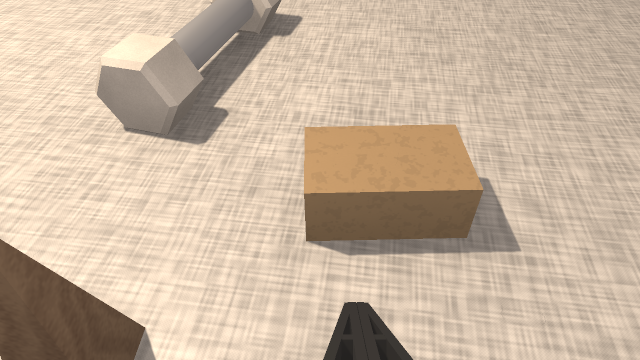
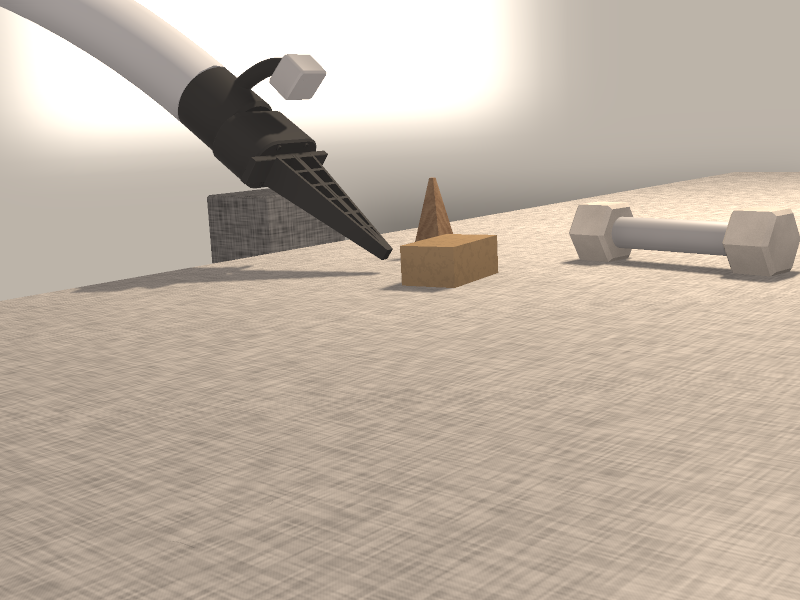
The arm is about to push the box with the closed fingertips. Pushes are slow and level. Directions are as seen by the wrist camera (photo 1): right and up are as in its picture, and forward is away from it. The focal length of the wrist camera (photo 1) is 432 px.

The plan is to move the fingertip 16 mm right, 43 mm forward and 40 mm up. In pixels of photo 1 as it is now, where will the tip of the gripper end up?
(385, 191)

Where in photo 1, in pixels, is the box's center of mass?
(383, 180)

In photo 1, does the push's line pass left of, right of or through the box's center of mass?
Through it

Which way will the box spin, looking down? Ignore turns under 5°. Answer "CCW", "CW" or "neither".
neither

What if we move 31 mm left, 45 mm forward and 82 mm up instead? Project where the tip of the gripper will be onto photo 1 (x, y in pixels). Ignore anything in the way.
(275, 93)

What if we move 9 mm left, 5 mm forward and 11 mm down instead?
(326, 343)

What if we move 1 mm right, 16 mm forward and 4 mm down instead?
(354, 314)
